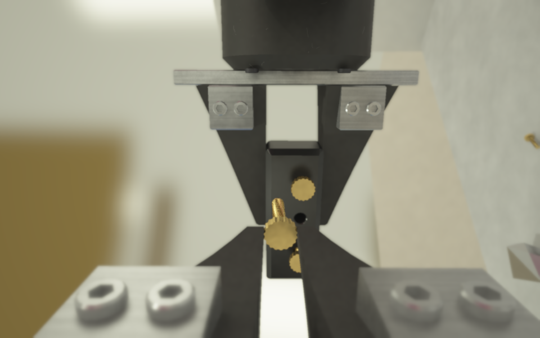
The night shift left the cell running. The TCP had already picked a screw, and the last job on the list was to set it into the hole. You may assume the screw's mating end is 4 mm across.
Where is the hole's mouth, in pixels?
(300, 218)
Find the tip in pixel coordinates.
(277, 203)
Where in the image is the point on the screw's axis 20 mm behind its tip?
(280, 234)
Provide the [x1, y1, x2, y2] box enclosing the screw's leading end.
[271, 197, 283, 208]
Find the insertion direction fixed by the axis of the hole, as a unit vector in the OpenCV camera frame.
[0.01, -0.32, 0.95]
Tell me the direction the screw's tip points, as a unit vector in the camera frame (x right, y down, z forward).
[-0.02, -0.36, 0.93]
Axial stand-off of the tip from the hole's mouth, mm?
27.9 mm
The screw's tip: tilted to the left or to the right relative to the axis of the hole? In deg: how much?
Left, 1 degree
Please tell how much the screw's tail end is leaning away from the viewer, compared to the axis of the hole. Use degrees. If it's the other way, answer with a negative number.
2
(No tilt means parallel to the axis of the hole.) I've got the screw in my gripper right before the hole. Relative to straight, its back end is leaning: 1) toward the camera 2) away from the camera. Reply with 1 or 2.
2
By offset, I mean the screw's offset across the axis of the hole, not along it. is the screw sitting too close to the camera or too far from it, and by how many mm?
too close to the camera, 21.4 mm
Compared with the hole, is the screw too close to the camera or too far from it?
Too close
